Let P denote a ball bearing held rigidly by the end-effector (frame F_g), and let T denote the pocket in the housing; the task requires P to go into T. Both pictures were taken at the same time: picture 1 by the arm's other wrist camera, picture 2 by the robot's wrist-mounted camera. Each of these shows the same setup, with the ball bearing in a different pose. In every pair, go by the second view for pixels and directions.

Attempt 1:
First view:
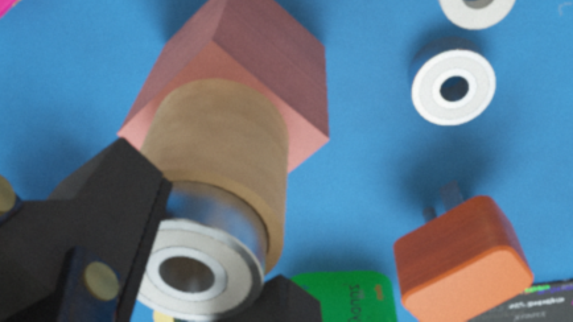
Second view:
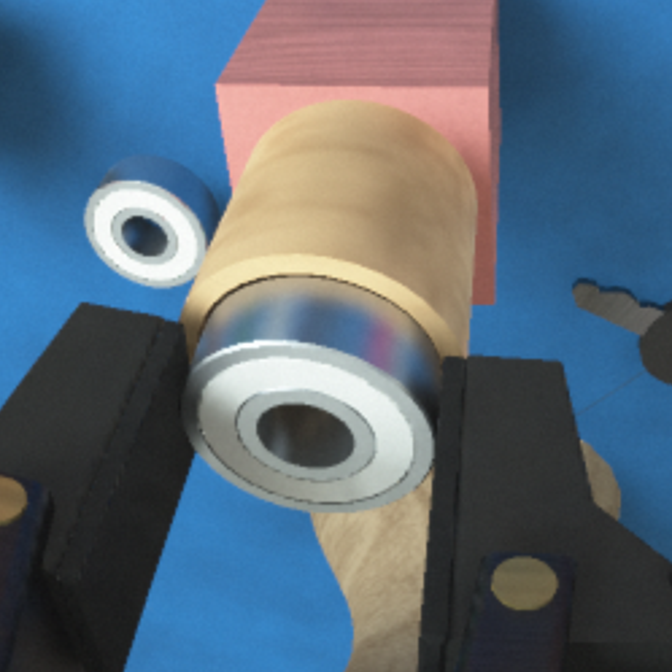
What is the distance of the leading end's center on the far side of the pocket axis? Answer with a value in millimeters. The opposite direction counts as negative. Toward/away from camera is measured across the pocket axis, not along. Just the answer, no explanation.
-0.2
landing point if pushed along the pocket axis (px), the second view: [321, 368]

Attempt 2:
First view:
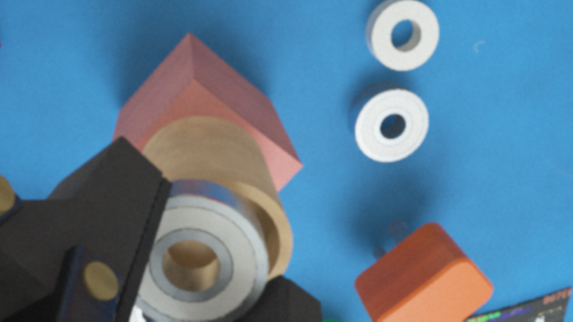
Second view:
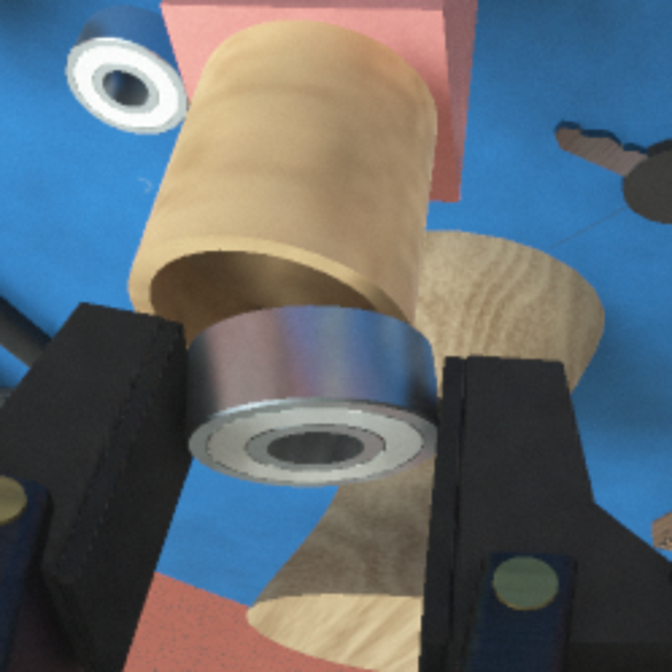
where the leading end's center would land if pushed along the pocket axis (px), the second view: [316, 329]

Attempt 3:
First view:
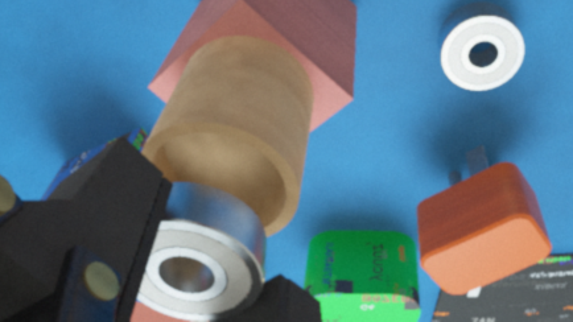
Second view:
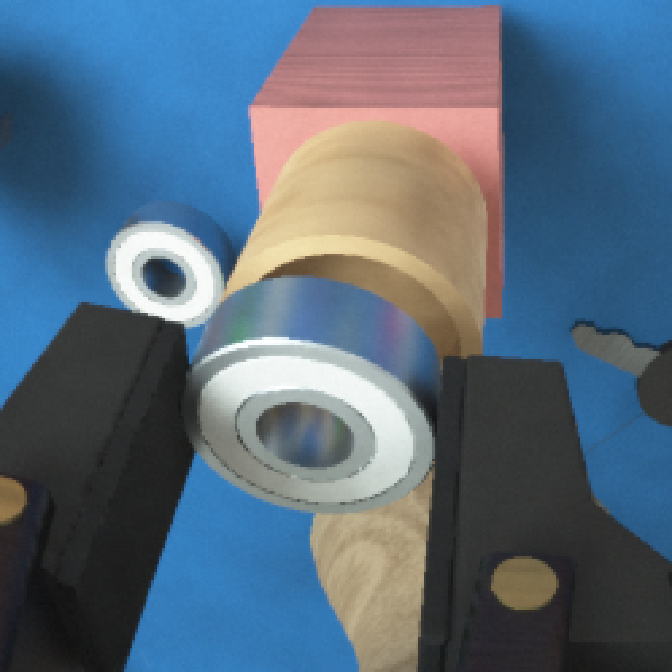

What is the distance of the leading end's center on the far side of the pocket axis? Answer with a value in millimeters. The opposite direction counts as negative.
-3.6
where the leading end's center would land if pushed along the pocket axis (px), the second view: [334, 320]
